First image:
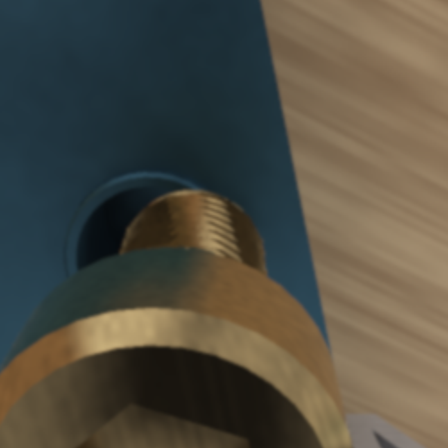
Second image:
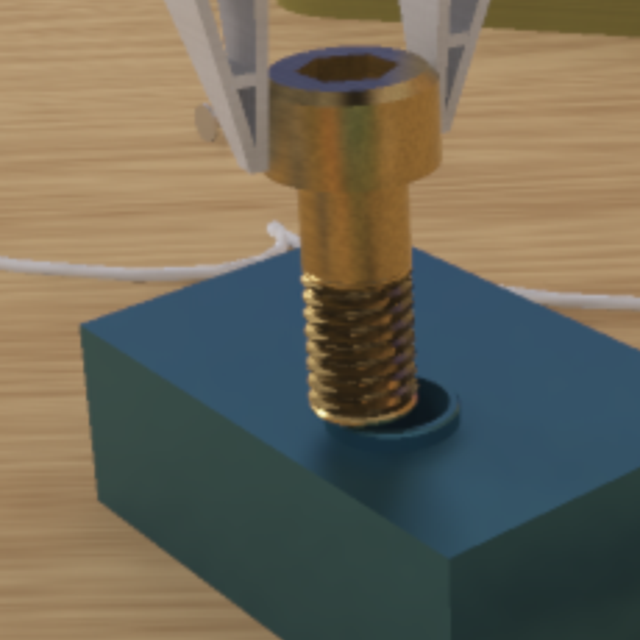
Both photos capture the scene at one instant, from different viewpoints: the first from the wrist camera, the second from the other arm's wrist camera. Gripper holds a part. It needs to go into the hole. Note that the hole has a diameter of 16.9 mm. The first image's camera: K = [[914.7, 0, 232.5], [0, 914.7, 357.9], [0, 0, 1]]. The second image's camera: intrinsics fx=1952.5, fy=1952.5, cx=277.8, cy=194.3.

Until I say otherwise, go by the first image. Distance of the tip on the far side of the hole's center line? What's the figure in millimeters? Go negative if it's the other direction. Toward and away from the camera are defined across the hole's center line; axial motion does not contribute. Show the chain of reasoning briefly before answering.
The first image: tip at (193, 256), hole at (150, 260)
The second image: tip at (363, 403), hole at (391, 401)
Let g be the gap along the axis, d the offset away from the first image's camera, and s the offset to the right in the first image
s ≈ 4.6 mm
In the first image it looks -1.7 mm out along the axis: 0.28 g + 0.96 d - 0.08 s = -1.7
In the second image it looks -0.1 mm out along the axis: 0.88 g + 0.46 d - 0.11 s = -0.1
Solving: g = 1.4 mm, d = -1.8 mm
=> -1.8
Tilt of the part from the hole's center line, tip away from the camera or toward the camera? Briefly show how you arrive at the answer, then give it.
Tip at (193, 256)
30 mm back along its center line: (177, 369)
If it were straight, that would be at (183, 357)
The difference has a component of 13.2 px away from the camera
At about 11.41 px/mm, that's 13.2 / 11.41 = 1.2 mm
Its rear end leans asin(1.2 / 30) = 2° that way, so its tip points toward the camera
=> Toward
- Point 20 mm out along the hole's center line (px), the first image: (135, 320)
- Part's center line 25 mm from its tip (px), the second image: (355, 241)
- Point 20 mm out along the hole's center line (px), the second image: (386, 276)
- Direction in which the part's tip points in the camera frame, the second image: [0.06, 0.94, 0.34]
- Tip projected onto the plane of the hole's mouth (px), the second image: (363, 412)
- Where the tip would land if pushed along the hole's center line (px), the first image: (194, 253)
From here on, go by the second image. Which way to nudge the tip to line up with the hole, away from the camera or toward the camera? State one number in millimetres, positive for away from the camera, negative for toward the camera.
2.9
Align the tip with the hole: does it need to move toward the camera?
No
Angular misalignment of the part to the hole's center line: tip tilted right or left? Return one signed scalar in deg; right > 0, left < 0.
0
